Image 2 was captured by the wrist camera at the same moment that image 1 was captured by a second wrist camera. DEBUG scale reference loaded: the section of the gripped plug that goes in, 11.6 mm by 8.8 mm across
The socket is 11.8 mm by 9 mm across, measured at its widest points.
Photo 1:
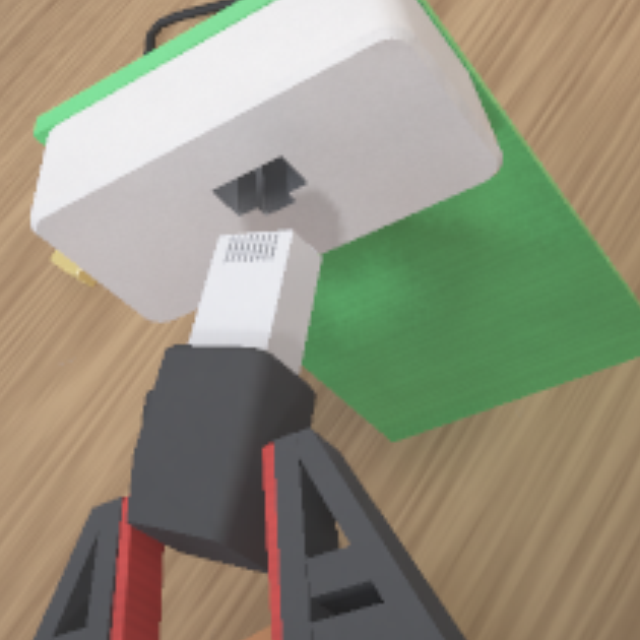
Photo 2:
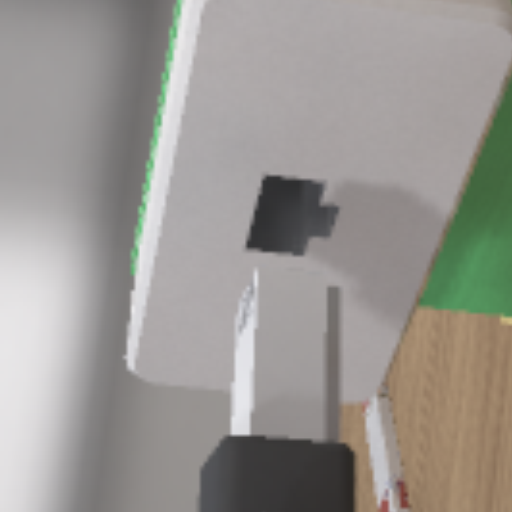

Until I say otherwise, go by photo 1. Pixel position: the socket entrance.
(259, 187)
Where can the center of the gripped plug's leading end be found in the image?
(270, 244)
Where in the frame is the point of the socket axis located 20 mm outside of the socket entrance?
(269, 320)
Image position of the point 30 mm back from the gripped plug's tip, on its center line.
(203, 520)
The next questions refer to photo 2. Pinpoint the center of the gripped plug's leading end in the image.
(280, 287)
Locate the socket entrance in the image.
(284, 216)
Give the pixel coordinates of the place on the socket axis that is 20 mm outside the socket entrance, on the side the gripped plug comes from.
(291, 381)
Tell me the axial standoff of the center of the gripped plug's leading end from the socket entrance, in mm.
10.8 mm
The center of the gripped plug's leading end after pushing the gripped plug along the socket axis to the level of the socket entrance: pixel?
(277, 205)
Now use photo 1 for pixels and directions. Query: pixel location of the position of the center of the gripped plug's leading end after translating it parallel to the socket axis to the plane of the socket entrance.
(264, 178)
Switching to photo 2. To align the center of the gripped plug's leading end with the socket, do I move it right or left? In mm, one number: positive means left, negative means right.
-0.7
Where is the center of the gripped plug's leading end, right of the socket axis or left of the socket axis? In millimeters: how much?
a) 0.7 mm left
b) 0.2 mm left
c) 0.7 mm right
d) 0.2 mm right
a
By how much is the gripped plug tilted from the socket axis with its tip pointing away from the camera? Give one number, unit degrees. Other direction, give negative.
-21
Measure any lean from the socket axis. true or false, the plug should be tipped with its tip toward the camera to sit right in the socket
false
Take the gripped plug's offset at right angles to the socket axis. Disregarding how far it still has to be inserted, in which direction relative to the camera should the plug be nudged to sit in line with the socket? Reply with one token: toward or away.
away
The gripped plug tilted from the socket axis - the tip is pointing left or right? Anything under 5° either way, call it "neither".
neither
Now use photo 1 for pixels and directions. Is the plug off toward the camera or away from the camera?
toward the camera
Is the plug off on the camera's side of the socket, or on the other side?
the camera's side
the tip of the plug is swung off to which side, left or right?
right
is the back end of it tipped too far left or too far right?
left
